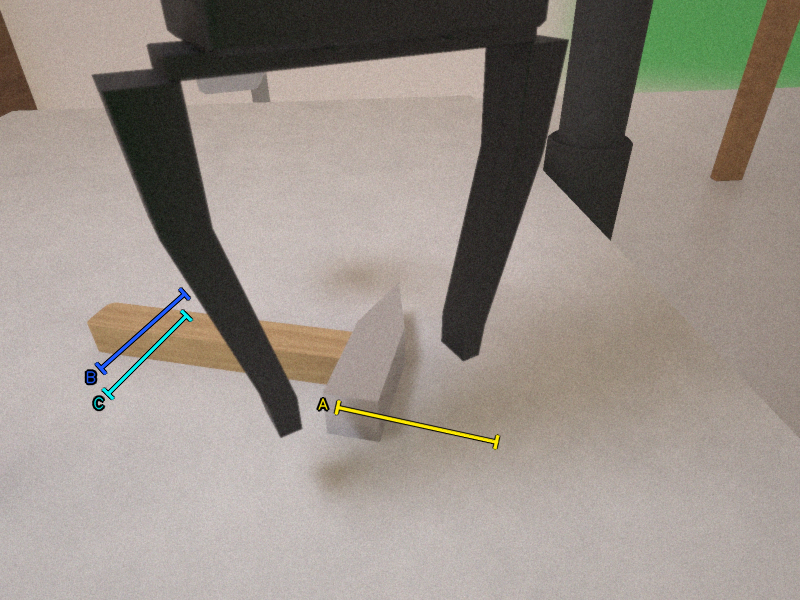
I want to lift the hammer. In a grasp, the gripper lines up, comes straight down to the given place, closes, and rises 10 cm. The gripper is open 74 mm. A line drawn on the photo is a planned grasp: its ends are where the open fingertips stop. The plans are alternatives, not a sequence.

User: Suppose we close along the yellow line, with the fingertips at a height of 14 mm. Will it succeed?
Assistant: No.

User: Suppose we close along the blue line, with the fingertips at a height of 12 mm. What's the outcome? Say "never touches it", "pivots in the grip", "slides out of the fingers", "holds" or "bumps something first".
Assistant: pivots in the grip
